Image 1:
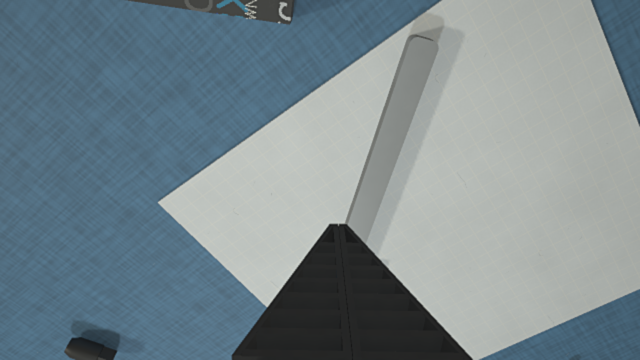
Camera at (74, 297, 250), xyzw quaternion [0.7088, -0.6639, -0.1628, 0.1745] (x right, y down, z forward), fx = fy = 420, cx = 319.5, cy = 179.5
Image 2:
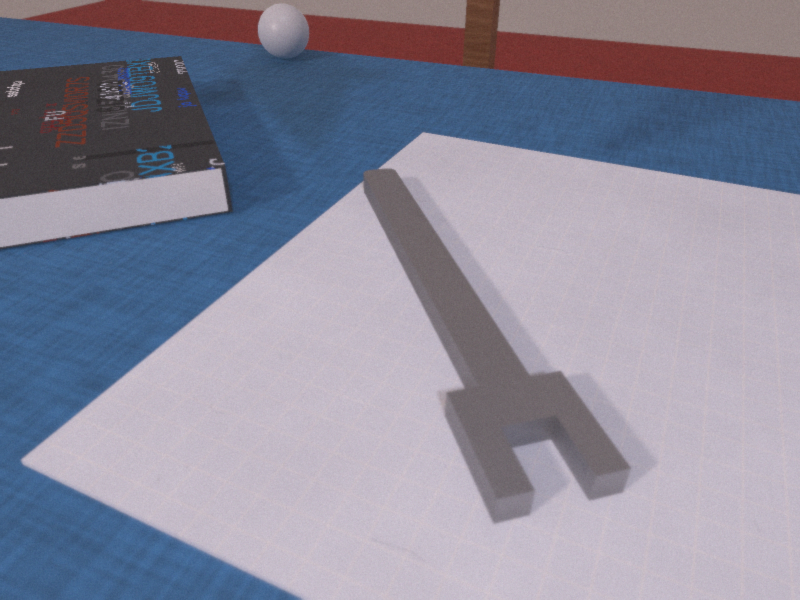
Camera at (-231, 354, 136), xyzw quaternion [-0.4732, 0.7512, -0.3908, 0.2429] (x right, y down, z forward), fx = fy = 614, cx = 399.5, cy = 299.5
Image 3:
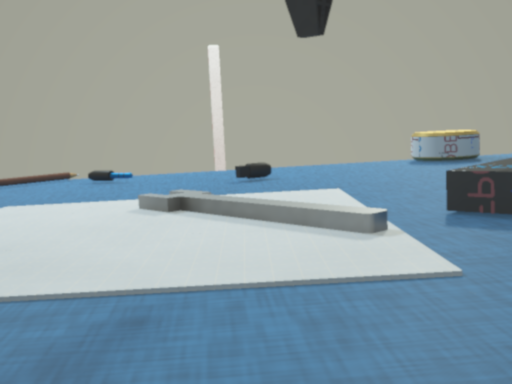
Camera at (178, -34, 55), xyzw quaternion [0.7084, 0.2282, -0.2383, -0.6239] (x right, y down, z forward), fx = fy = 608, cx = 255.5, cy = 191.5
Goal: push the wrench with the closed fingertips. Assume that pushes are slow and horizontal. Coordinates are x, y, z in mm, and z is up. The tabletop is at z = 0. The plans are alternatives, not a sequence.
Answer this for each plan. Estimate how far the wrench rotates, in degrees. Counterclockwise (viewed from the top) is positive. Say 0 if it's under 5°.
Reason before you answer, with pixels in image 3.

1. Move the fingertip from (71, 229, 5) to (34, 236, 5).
Center of mass: (238, 206)
Path: (437, 227) to (371, 220)
The line of the push goes through the center of mass.
That leaves almost no lever to turn it.
Answer: 0

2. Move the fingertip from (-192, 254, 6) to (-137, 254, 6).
Center of mass: (238, 206)
Path: (113, 199) to (162, 202)
Looking along the push, its line passes 2 mm right of the center of mass.
That leaves almost no lever to turn it.
Answer: 0

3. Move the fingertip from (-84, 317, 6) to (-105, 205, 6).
Center of mass: (238, 206)
Path: (277, 193) to (139, 215)
Looking along the push, its line passes 25 mm right of the center of mass.
Pushing on the right turns it counterclockwise.
Answer: 35

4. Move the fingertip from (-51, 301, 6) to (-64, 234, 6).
Center of mass: (238, 206)
Path: (302, 197) to (222, 210)
Looking along the push, its line passes 9 mm left of the center of mass.
Pushing on the left turns it clockwise.
Answer: -18

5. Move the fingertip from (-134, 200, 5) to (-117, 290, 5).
Center of mass: (238, 206)
Path: (101, 214) to (218, 197)
Looking along the push, its line passes 53 mm left of the center of mass.
Pushing on the left turns it clockwise.
Answer: -23

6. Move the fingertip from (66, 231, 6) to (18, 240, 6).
Center of mass: (238, 206)
Path: (427, 224) to (347, 216)
The line of the push goes through the center of mass.
That leaves almost no lever to turn it.
Answer: 0

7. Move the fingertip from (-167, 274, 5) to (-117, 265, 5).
Center of mass: (238, 206)
Path: (154, 198) to (194, 202)
The line of the push goes through the center of mass.
That leaves almost no lever to turn it.
Answer: 0
